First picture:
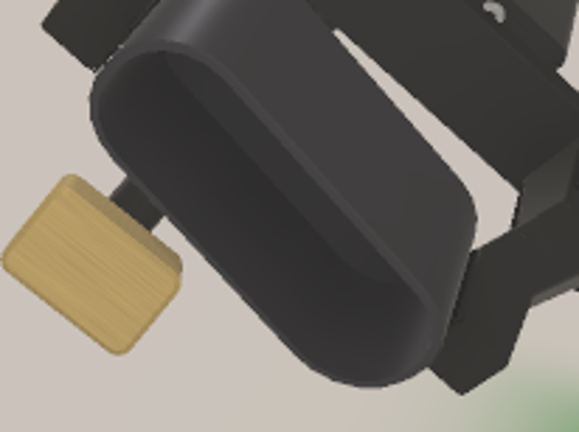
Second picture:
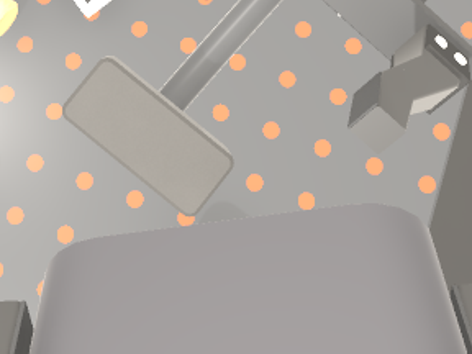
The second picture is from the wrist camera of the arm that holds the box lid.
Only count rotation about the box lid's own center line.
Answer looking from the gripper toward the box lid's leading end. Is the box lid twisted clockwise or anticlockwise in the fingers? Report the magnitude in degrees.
Anticlockwise, 8°
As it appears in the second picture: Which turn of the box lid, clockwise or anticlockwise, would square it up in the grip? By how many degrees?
Clockwise, 8°
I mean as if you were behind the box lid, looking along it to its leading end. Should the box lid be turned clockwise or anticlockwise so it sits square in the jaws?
Clockwise
